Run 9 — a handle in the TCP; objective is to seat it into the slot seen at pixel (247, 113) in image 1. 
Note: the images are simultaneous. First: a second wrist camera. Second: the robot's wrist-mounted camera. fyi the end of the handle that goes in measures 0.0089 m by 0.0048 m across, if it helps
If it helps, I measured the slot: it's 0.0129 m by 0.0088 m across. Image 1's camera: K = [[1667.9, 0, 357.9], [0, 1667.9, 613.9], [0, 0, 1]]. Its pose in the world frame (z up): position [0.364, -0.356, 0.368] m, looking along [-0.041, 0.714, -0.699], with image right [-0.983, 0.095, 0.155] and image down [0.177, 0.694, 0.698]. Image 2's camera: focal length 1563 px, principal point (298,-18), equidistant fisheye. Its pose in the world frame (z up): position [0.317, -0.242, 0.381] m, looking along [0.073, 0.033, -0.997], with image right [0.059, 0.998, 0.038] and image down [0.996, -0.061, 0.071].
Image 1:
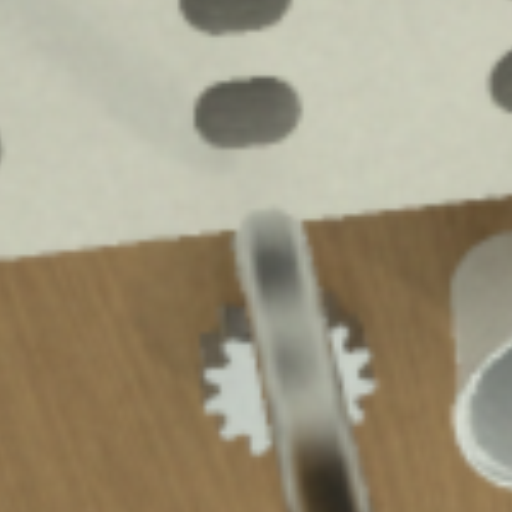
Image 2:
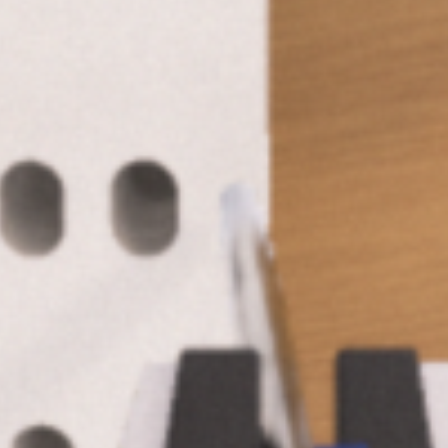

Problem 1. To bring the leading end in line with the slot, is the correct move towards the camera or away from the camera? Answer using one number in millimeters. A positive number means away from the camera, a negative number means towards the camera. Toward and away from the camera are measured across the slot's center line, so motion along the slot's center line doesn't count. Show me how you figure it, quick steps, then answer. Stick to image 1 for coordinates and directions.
Image 1: leading end at (265,219), slot at (247,113)
Image 2: leading end at (237,210), slot at (144,208)
Let g be the gap along the axis, d the offset away from image 1's camera, and s the offset to the right in image 1
s ≈ -0.7 mm
In image 1 it looks 12.5 mm out along the axis: 0.48 g + 0.88 d = 12.5
In image 2 it looks 11.2 mm across the axis (right is positive): 0.92 d - 0.38 s = 11.2
Solving: g = 4.3 mm, d = 11.9 mm
=> -11.9
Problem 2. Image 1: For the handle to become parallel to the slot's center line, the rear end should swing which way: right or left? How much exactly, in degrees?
0 degrees
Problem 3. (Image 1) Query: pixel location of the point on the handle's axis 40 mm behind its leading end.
(311,432)
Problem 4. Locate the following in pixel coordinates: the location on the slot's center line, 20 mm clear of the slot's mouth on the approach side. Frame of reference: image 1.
(267,201)
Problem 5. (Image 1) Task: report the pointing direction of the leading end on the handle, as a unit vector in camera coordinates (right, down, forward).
[-0.16, -0.73, 0.67]
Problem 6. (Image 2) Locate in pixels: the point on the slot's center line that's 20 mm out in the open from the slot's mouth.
(134,245)
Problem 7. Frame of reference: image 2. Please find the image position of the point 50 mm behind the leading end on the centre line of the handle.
(259,323)
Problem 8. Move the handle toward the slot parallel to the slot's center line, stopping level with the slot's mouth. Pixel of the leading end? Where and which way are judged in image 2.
(237,203)
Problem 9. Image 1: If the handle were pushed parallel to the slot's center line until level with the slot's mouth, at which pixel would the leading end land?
(260,200)
